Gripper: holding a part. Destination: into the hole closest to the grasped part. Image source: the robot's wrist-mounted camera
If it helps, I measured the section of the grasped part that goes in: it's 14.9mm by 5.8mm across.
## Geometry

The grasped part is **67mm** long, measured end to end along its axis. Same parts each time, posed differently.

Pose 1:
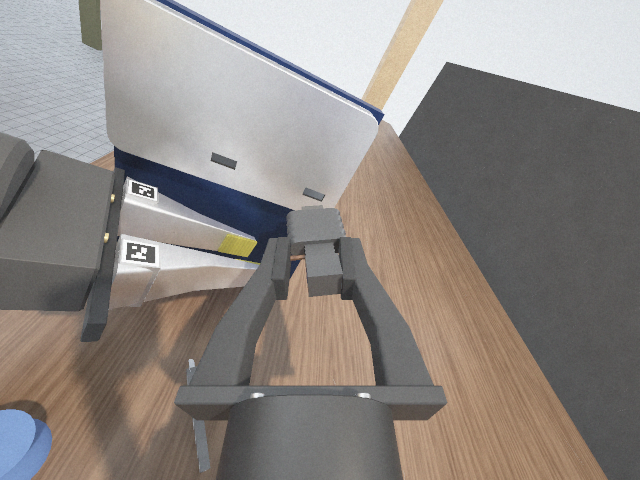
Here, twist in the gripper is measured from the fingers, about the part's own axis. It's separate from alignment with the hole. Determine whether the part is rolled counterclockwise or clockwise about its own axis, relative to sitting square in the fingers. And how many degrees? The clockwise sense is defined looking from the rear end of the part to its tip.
0°

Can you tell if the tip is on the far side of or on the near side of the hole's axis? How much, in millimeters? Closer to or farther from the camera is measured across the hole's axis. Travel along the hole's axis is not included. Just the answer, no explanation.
far side, 4 mm

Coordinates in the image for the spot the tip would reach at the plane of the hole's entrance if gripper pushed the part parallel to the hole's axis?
[311, 200]

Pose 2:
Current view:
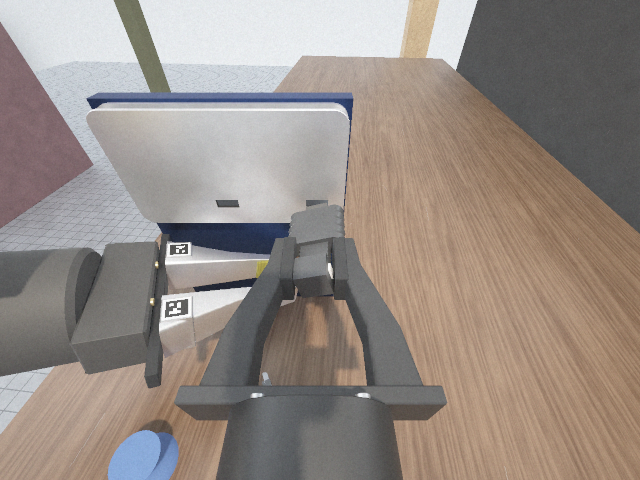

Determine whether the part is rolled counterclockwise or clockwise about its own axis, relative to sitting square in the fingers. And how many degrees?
counterclockwise, 16°

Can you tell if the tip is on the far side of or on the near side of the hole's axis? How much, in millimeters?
0 mm

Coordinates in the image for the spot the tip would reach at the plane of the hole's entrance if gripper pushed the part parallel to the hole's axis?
[317, 203]
